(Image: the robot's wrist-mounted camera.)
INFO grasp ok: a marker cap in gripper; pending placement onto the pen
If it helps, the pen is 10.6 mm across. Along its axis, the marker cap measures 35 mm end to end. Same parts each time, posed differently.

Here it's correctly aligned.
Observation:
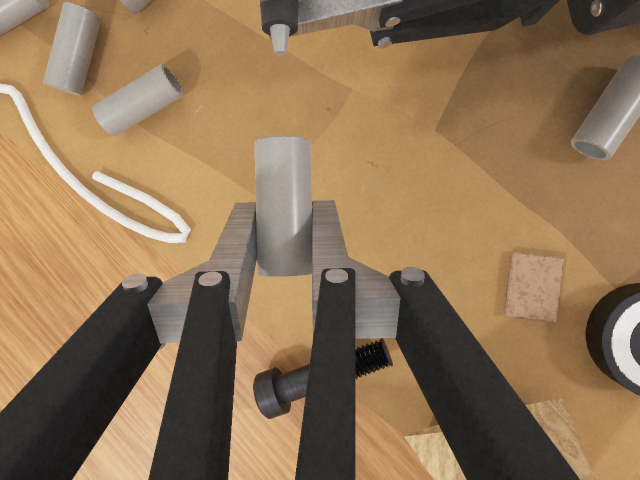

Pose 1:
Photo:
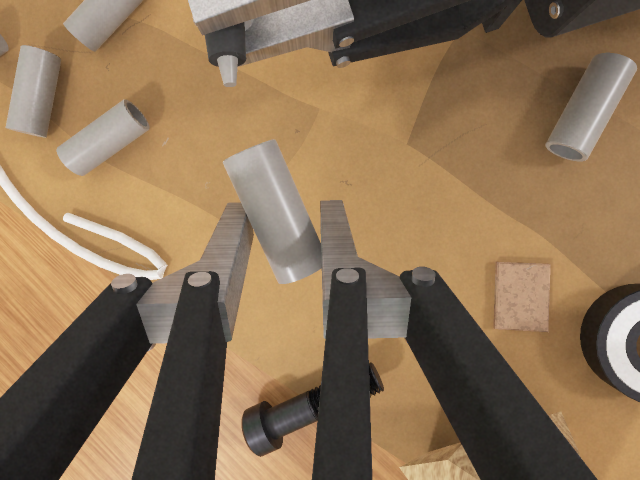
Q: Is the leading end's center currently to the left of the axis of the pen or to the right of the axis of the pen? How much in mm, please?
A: Right, 3.1 mm
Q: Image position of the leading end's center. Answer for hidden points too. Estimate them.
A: (248, 150)
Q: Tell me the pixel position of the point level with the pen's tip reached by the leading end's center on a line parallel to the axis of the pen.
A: (242, 85)

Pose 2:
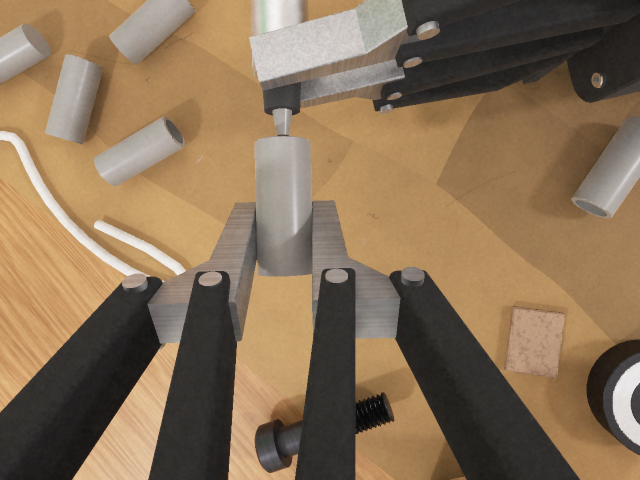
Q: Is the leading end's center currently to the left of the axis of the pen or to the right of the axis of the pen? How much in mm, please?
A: Left, 0.1 mm
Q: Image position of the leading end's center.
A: (282, 142)
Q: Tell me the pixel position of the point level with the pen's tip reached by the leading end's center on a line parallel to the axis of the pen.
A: (282, 135)

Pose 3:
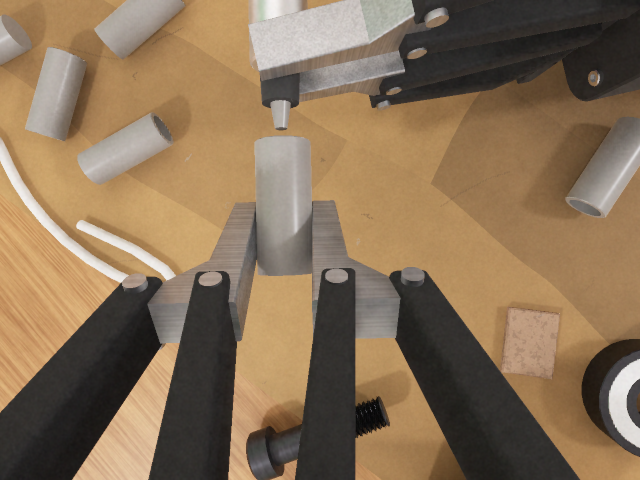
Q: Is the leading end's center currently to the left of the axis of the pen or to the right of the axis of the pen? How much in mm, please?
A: Right, 0.3 mm
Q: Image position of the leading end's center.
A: (282, 141)
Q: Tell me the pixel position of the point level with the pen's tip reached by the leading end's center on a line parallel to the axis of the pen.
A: (282, 132)

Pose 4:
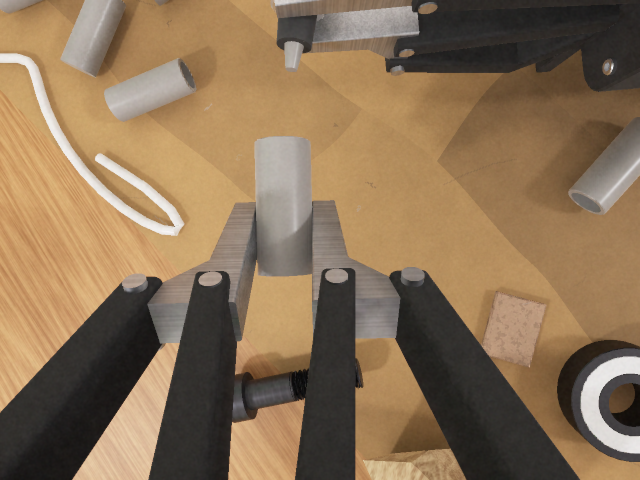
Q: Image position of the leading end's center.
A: (282, 142)
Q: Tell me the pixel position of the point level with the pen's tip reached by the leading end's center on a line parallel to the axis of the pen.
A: (291, 67)
